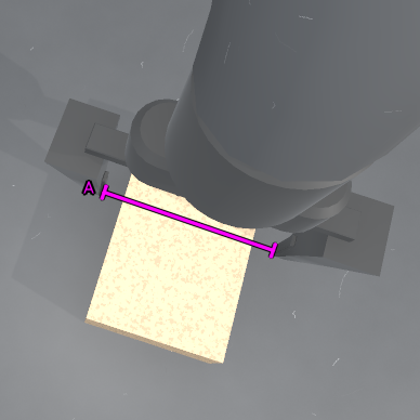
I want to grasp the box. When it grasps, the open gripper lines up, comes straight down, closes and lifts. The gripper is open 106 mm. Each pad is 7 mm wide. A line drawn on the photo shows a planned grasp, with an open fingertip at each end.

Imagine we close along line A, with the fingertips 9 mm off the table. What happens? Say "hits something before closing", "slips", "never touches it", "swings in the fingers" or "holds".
holds
